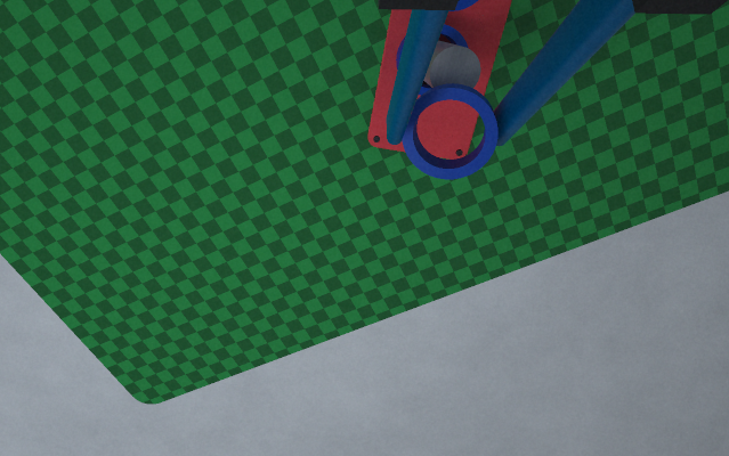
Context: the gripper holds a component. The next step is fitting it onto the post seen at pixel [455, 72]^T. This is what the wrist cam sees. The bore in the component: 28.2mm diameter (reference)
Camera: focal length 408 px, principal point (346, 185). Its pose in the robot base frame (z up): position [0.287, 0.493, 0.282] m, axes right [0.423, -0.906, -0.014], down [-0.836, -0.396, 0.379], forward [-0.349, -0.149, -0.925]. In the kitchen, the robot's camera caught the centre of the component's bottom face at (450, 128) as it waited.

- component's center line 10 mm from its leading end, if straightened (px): (455, 134)
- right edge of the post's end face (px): (480, 72)
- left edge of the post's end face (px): (429, 72)

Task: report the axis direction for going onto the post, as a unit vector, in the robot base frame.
[0.00, 0.00, -1.00]

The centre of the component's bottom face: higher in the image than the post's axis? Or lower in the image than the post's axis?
lower

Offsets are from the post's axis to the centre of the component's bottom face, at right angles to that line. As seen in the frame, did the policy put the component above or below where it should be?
Below
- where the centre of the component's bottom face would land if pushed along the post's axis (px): (447, 125)
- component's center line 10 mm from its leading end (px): (448, 133)
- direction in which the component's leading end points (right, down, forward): [0.28, -0.35, 0.89]
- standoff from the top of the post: 5.0 mm
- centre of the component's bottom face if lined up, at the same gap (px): (458, 74)
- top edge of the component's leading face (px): (454, 83)

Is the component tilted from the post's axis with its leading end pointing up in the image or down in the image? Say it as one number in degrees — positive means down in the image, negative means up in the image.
1
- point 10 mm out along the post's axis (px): (461, 75)

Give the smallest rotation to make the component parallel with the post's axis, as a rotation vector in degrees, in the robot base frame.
[14, 6, 0]

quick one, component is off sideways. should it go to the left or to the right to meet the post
to the right

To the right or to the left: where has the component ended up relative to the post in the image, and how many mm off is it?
To the left, 1.1 mm

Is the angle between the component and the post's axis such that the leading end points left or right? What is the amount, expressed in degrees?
right, 15 degrees

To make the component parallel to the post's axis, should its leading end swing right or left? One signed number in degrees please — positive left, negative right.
15
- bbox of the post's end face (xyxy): [429, 46, 480, 97]

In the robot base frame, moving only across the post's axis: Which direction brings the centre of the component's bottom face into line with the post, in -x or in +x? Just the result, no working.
+x
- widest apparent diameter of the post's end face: 54 px
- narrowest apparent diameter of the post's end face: 48 px
